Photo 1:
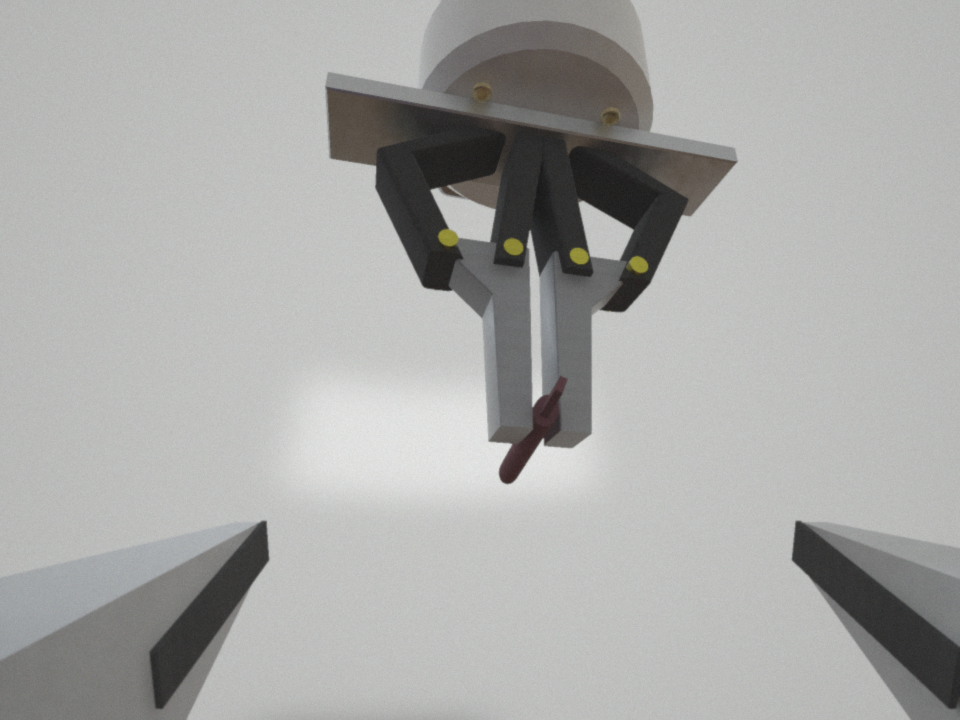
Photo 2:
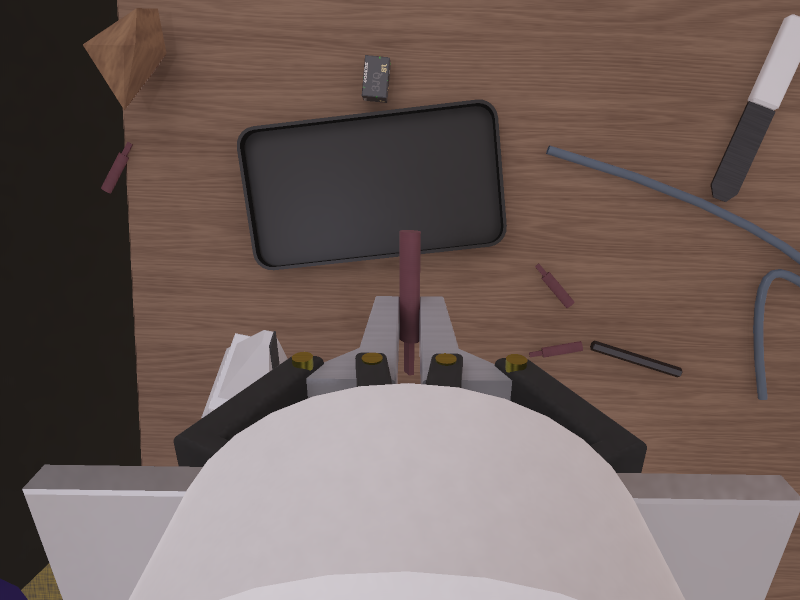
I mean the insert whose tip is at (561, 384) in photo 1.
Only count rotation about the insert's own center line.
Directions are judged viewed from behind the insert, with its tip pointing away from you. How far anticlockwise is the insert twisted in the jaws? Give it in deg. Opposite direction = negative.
23

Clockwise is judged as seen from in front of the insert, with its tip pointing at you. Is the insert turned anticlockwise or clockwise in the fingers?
Clockwise

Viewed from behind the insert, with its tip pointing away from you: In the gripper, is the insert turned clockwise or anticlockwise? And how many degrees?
Anticlockwise, 23°
